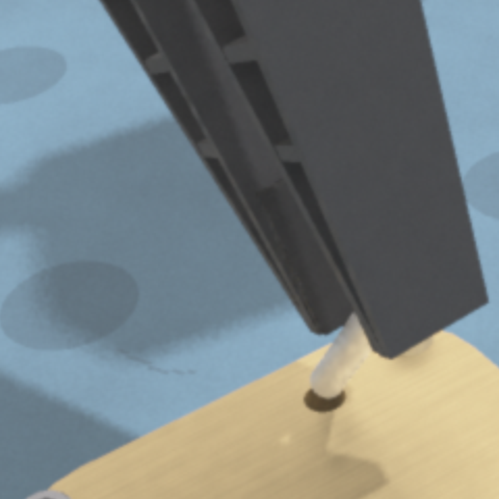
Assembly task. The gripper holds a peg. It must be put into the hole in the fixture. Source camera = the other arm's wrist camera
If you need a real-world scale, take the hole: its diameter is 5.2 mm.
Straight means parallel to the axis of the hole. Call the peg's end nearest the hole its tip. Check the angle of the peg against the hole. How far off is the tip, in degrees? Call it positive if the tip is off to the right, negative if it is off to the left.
-19°
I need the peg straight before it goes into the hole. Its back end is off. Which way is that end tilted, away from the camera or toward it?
Toward the camera.
